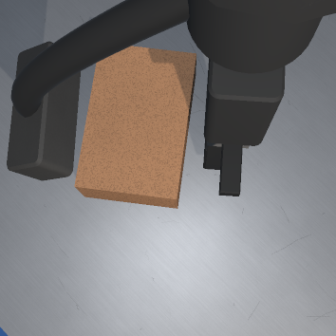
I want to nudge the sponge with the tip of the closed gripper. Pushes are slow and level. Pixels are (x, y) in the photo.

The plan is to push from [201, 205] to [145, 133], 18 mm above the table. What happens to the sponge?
It slides, and turns clockwise by about 15° (seen from above).
